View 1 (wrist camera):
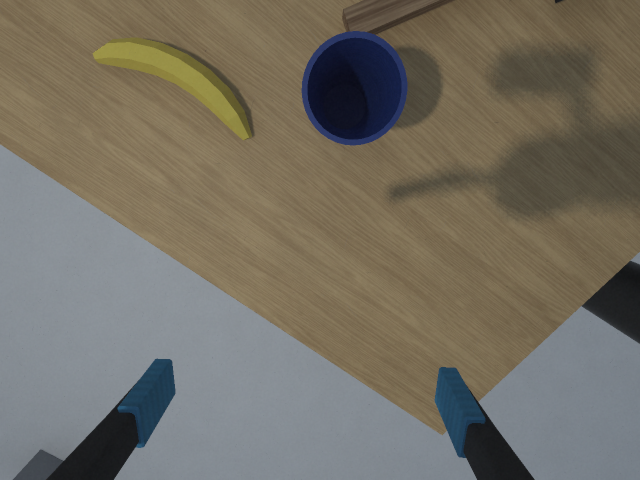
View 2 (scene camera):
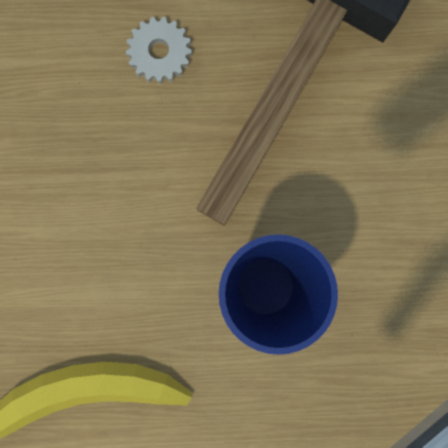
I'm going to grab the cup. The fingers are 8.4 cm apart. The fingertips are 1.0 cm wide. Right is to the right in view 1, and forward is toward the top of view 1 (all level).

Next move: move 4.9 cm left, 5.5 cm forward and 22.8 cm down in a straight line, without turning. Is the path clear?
Yes
